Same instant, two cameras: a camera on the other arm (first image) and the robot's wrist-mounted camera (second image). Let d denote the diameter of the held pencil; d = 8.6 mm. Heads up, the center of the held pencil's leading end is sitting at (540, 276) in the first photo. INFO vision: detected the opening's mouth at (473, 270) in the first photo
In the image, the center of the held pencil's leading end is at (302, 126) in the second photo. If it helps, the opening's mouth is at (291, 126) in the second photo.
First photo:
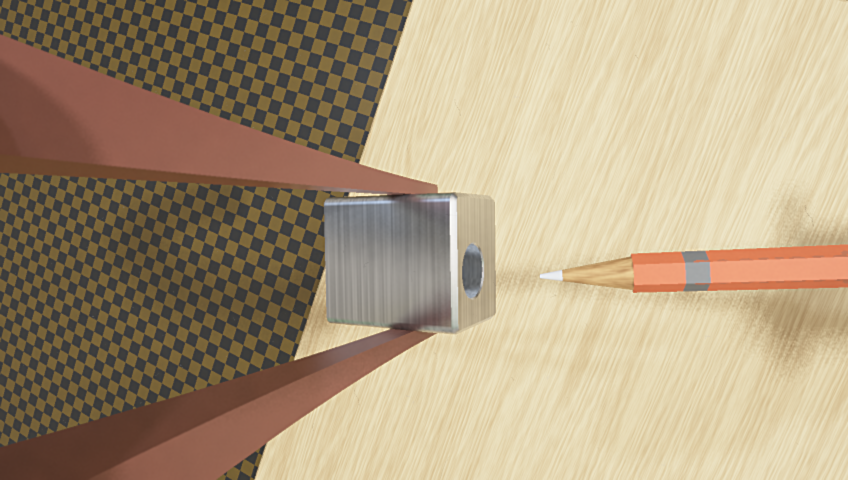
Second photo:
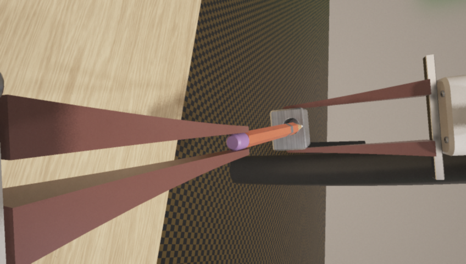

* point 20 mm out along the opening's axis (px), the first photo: (548, 273)
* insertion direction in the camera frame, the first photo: [-0.88, 0.00, 0.47]
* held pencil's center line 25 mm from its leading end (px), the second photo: (290, 128)
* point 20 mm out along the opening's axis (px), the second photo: (287, 126)
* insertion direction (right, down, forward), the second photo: [0.32, -0.03, 0.95]
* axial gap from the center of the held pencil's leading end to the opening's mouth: 21.3 mm
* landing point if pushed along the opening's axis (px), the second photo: (304, 125)
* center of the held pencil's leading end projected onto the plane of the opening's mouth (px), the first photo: (455, 273)
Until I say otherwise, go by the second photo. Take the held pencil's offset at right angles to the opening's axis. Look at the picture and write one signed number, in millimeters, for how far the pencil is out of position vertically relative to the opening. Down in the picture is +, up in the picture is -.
-0.7 mm
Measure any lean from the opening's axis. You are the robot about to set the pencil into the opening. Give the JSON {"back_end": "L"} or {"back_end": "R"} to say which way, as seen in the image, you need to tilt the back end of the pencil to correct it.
{"back_end": "R"}
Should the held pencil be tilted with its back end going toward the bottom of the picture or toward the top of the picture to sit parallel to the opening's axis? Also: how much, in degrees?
4° up
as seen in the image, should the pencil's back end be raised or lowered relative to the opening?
it should be raised.
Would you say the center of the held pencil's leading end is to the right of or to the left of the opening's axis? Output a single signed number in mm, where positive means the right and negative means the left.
11.5
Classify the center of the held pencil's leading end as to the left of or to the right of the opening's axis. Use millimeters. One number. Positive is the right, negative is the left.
11.5
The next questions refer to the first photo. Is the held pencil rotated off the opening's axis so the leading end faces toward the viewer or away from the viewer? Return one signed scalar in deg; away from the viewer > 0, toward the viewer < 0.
-13
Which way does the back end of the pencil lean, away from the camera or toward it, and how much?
Away from the camera, 13 degrees.
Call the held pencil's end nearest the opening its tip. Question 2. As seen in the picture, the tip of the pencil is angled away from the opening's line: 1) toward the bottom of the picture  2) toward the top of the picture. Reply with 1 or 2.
1
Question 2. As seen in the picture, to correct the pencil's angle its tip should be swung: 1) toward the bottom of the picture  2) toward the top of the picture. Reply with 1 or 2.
2
